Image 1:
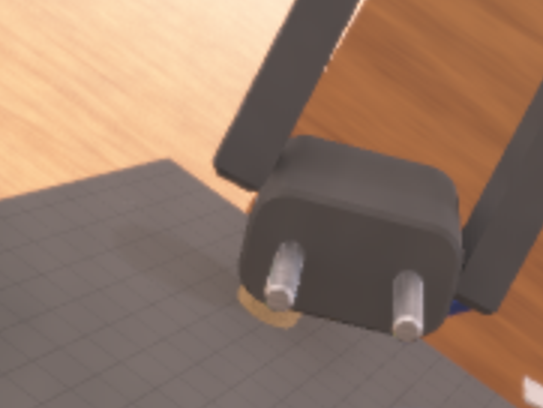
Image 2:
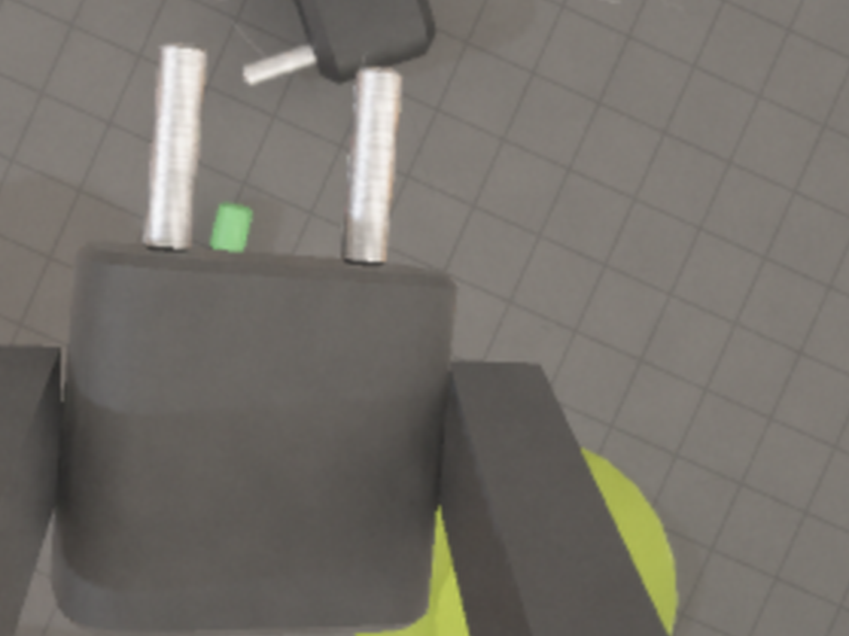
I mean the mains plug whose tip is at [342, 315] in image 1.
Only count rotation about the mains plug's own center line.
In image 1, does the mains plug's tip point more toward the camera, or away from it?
Toward

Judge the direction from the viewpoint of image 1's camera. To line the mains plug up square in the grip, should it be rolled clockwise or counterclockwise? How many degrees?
16 deg clockwise

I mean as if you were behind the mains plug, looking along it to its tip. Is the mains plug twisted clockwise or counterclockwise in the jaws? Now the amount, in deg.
16 deg clockwise
